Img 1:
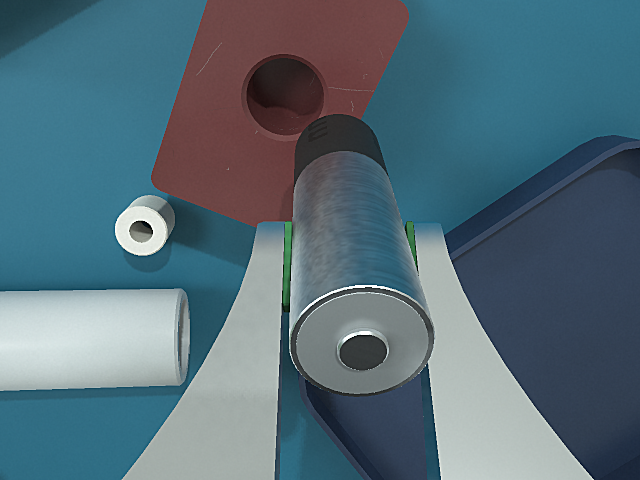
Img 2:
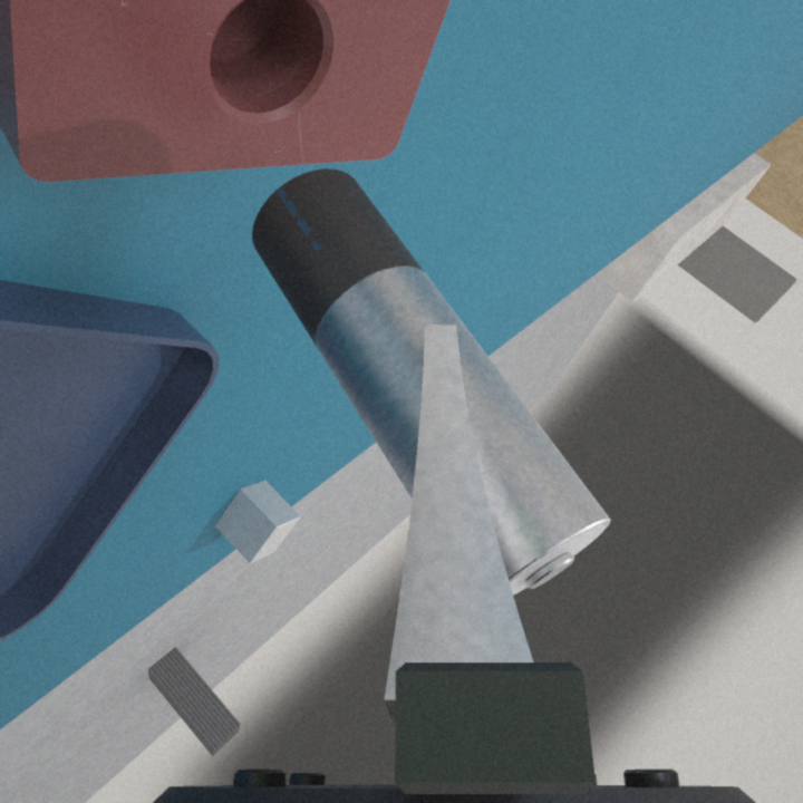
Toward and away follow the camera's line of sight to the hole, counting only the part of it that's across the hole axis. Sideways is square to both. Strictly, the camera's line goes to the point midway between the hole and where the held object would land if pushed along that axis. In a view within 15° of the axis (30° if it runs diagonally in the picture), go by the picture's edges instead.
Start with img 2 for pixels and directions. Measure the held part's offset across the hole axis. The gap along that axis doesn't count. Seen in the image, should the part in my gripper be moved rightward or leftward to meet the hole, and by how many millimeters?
Rightward, 12.4 mm
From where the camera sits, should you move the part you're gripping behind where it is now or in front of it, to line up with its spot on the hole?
In front
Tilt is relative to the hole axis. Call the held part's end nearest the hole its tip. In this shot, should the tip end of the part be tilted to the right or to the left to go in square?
It should be tilted to the left.
